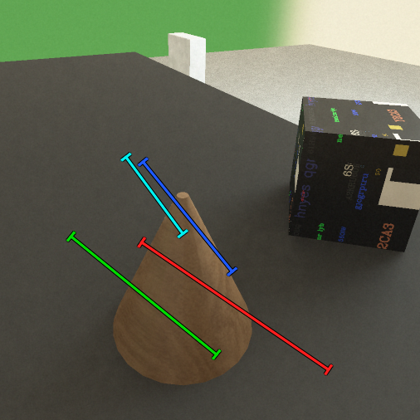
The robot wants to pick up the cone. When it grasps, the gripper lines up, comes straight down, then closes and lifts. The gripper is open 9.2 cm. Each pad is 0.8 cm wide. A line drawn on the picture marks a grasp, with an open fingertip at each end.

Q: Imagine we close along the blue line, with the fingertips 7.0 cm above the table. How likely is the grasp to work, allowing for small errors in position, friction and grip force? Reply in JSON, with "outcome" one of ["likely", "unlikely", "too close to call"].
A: {"outcome": "likely"}
